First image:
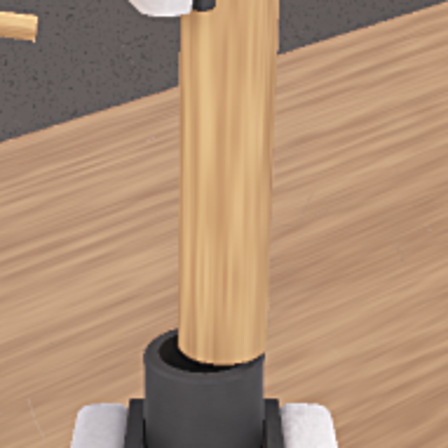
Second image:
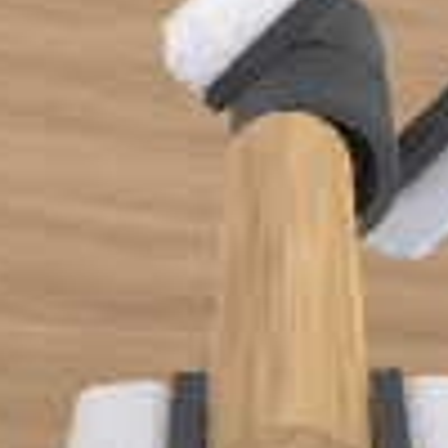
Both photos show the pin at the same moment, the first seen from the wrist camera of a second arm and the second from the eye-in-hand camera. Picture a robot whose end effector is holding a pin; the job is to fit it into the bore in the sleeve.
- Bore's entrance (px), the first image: (204, 350)
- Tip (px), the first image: (222, 342)
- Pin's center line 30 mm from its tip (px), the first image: (227, 99)
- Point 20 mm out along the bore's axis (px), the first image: (204, 192)
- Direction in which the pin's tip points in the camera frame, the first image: [-0.01, 0.94, 0.34]
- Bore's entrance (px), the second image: (314, 175)
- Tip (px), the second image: (287, 170)
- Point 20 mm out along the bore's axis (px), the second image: (320, 282)
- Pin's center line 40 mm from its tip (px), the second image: (288, 404)
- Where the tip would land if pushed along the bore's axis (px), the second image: (287, 167)
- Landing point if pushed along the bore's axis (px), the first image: (222, 346)
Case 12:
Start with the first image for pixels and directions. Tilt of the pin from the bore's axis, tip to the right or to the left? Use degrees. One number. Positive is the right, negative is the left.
-1
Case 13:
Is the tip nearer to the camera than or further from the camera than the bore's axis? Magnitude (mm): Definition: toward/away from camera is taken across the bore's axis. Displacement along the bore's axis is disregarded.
Further, 1 mm
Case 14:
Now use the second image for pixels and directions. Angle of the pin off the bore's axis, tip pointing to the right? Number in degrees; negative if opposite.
0
